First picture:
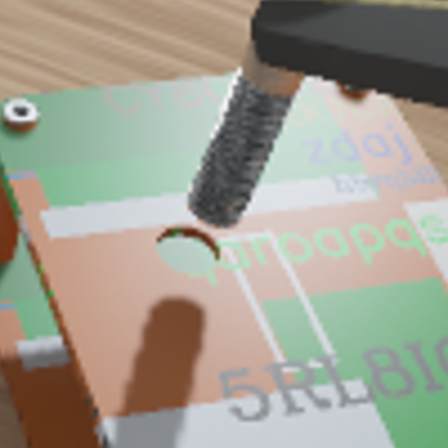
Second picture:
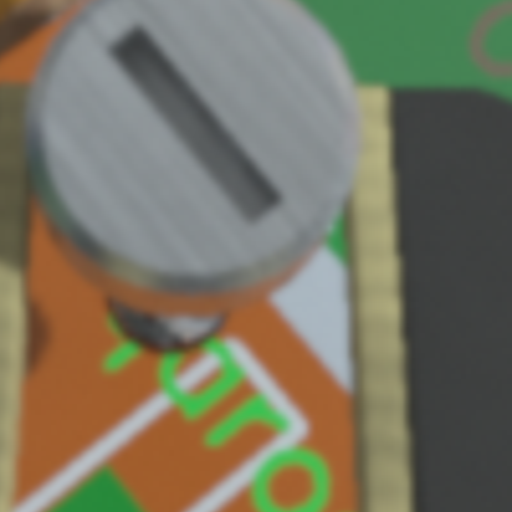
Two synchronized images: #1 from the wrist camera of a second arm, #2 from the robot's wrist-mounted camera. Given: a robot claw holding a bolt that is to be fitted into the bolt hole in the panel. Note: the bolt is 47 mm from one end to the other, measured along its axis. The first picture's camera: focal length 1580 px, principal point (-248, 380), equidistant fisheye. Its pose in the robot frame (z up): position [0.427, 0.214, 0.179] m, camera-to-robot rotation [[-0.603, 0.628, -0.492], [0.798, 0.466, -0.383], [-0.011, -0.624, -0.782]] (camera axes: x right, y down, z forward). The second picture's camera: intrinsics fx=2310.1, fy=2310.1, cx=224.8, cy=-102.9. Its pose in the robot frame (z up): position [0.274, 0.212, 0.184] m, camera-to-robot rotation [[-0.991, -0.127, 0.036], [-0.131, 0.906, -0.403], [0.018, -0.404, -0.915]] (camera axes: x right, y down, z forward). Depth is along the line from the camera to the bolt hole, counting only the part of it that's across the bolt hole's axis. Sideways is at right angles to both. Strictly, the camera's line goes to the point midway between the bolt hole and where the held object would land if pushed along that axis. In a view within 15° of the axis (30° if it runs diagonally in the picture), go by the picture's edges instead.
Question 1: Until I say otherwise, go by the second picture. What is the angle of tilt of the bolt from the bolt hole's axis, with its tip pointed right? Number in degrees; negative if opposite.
-2
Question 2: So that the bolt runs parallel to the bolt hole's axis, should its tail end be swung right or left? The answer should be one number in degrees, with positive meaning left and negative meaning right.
2
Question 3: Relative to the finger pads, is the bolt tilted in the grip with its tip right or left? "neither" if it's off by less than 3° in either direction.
neither
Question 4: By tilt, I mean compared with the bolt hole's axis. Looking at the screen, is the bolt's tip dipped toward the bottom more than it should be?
No
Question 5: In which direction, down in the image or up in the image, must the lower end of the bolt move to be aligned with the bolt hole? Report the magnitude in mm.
up, 1.8 mm
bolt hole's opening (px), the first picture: (188, 249)
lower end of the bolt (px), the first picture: (214, 207)
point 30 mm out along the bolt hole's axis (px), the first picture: (233, 79)
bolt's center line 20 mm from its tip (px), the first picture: (262, 94)
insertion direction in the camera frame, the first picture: [0.01, 0.62, 0.78]
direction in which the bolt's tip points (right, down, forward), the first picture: [-0.09, 0.60, 0.79]
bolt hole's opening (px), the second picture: (169, 291)
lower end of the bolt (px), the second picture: (167, 284)
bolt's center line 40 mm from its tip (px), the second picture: (188, 156)
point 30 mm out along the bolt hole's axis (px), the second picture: (167, 158)
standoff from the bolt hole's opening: 9.0 mm
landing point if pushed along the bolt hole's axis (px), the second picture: (168, 318)
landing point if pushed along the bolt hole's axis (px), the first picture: (200, 255)
